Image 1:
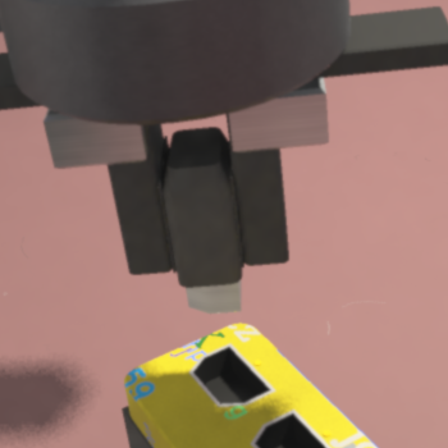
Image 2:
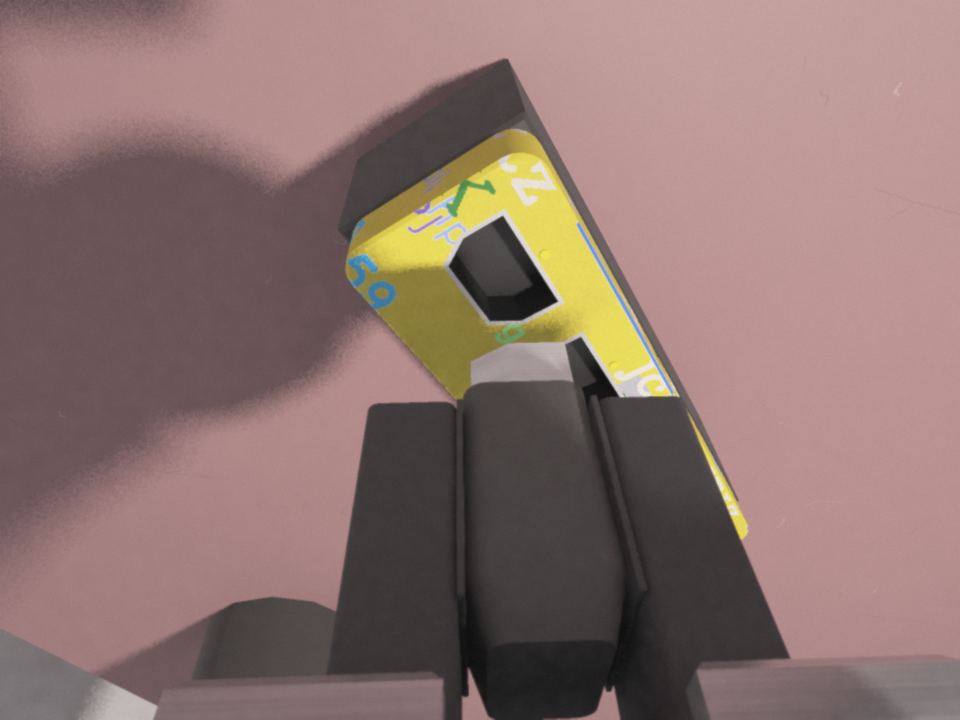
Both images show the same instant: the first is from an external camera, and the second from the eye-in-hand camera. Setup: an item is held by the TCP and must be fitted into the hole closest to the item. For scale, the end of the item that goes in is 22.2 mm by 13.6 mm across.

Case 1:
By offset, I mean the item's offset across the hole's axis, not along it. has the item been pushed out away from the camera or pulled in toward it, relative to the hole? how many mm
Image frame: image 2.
pushed out away from the camera, 1 mm
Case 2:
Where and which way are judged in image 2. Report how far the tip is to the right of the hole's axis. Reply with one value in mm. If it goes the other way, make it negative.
0
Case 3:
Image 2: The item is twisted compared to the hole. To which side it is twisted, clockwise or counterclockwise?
Clockwise
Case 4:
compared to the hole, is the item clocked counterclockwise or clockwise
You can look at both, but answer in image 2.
clockwise
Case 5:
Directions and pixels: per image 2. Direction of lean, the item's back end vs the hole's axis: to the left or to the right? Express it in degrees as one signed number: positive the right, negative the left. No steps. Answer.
-1
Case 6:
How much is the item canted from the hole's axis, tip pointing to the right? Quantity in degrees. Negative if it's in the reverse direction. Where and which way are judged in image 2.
1
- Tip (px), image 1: [215, 287]
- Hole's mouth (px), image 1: [228, 377]
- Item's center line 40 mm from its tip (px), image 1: [196, 156]
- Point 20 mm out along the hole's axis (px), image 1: [221, 323]
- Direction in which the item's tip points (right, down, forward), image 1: [0.13, 0.83, 0.54]
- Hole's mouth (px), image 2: [500, 278]
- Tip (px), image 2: [514, 397]
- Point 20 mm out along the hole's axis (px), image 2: [509, 339]
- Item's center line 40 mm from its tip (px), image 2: [543, 657]
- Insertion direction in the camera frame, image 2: [-0.05, -0.64, 0.77]
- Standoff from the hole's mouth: 33 mm
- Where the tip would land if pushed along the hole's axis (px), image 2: [499, 283]
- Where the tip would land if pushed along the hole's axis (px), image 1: [227, 380]
